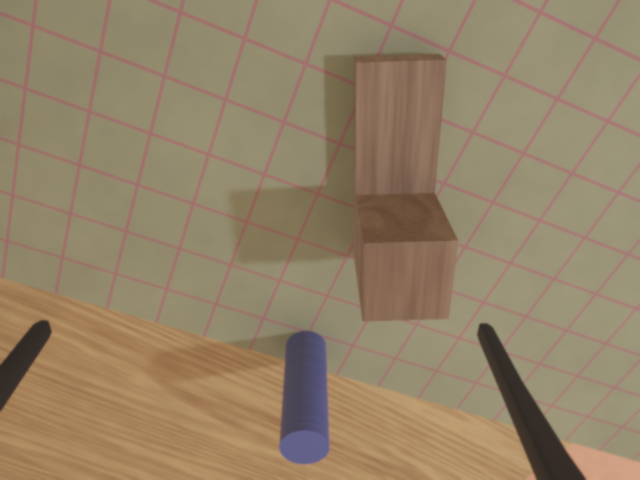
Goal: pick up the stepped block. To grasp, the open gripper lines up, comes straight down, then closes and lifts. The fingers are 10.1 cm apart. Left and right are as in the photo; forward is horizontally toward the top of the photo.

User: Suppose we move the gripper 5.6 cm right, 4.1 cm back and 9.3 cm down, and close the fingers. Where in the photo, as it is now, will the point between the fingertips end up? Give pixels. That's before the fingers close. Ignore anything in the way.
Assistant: (417, 263)

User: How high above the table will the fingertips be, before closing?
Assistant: 7.2 cm

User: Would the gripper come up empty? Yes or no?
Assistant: Yes

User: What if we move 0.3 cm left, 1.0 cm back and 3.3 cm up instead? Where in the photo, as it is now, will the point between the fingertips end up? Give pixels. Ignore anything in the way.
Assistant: (241, 479)

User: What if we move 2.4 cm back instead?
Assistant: (270, 399)

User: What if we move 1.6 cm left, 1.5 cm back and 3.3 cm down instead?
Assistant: (223, 298)

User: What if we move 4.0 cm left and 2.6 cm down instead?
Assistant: (130, 269)
